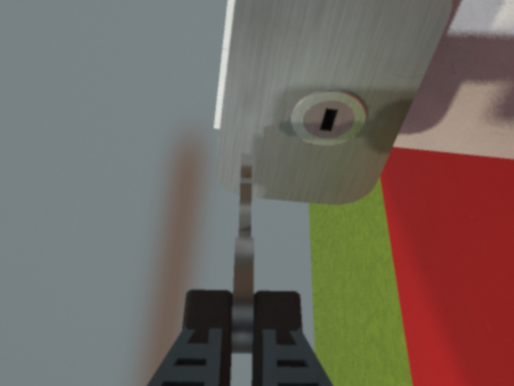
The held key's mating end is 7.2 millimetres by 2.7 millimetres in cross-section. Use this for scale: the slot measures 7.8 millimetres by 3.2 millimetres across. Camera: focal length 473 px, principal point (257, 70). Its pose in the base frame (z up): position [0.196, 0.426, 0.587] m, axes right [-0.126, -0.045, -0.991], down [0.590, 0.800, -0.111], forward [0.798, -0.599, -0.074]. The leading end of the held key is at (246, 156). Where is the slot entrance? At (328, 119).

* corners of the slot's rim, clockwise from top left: (325, 108), (338, 109), (331, 131), (319, 130)
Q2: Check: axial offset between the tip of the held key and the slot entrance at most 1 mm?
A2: no
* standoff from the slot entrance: 9.0 mm
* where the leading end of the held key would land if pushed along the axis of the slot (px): (247, 130)
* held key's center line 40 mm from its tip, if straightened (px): (240, 323)
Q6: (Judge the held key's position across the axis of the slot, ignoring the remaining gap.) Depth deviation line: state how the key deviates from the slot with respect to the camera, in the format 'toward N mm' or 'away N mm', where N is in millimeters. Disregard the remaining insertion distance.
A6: away 2.1 mm
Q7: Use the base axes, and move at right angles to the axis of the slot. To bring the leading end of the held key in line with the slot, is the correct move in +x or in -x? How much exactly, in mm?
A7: -x, 6.4 mm
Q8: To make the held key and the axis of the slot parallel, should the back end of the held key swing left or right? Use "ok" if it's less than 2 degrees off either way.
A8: ok
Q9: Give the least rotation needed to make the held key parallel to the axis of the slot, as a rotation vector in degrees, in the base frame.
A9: [1, 0, 4]
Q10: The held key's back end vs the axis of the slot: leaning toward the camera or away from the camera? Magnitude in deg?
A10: away, 4.6 degrees
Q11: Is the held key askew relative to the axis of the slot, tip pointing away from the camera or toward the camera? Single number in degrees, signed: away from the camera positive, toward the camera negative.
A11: -4.6
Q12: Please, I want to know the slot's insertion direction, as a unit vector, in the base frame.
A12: [0.28, -0.96, 0.00]
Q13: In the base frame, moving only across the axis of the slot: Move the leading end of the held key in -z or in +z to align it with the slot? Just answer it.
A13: -z
